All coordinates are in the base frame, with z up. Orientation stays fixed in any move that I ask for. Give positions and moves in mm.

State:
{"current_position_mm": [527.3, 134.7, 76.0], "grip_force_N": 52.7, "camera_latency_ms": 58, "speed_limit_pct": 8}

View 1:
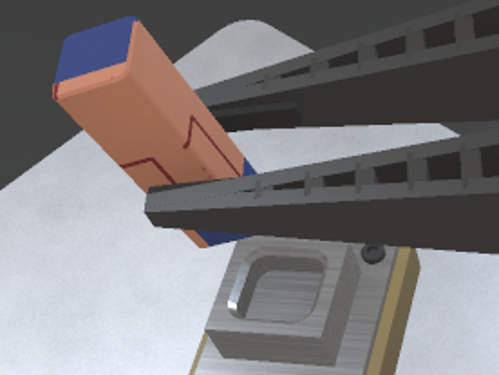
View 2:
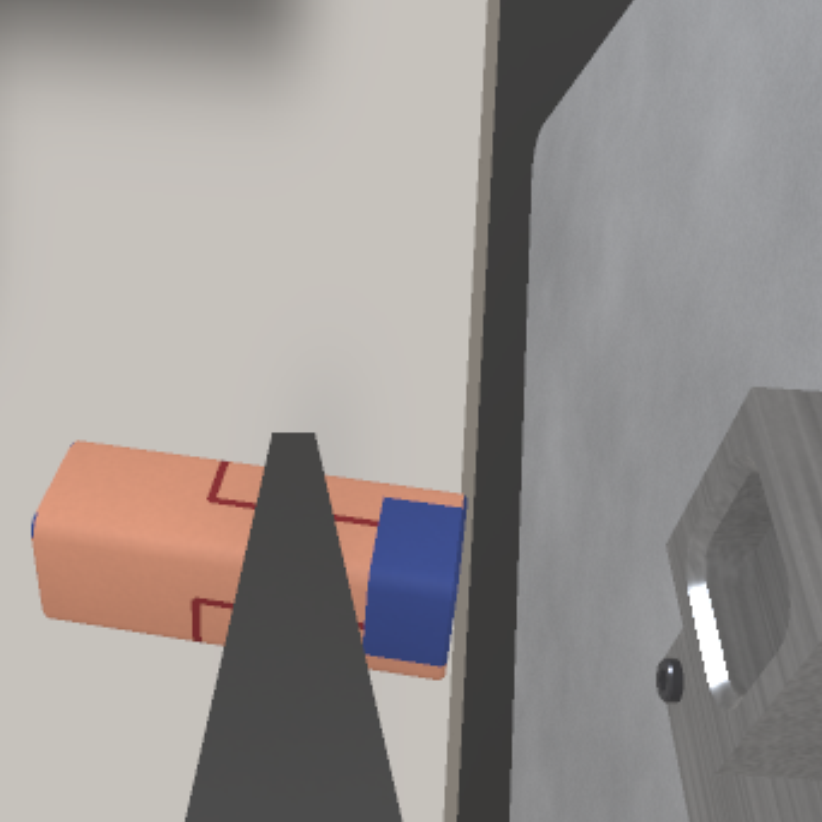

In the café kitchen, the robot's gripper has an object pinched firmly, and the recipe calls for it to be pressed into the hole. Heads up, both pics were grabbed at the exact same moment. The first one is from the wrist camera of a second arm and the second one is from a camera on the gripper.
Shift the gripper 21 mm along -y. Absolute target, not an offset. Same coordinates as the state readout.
[527.3, 113.7, 76.0]

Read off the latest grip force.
52.7 N

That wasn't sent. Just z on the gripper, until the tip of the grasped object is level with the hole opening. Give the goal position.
[527.3, 134.7, 46.3]
